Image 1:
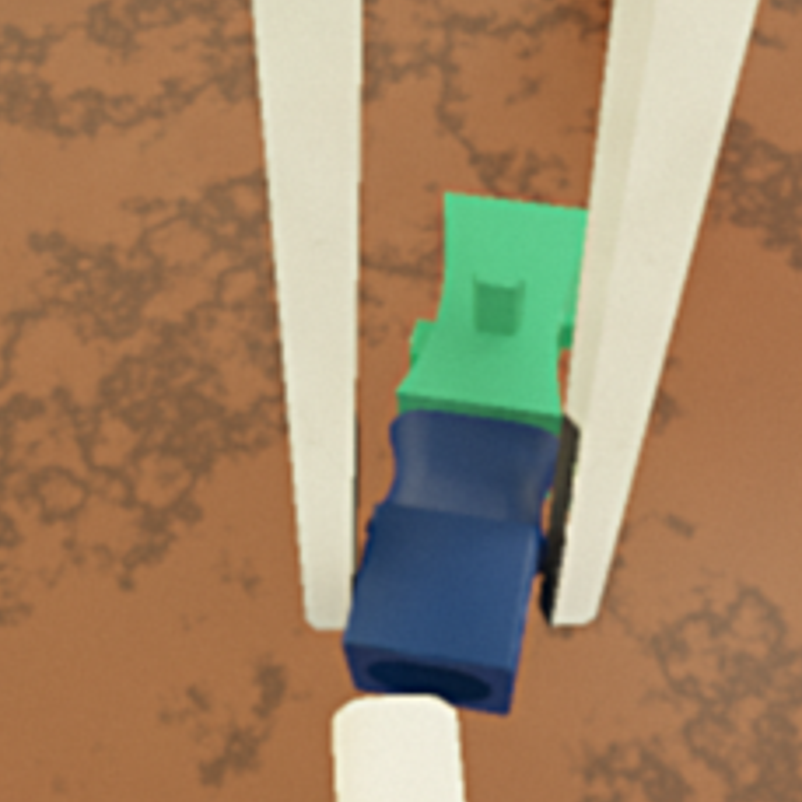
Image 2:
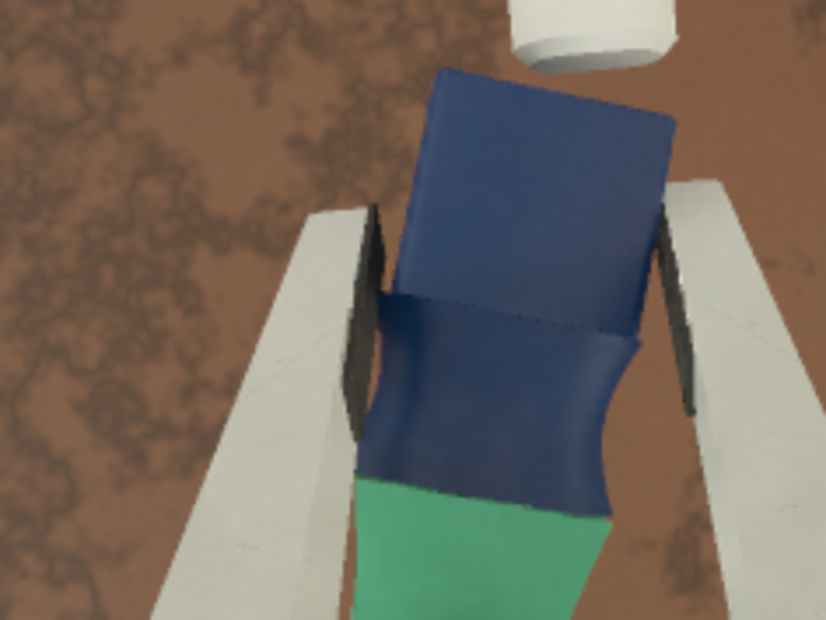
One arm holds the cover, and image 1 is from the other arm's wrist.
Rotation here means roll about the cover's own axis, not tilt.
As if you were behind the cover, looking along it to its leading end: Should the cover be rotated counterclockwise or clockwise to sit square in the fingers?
Counterclockwise
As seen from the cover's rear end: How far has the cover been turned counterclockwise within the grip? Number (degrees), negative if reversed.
-9
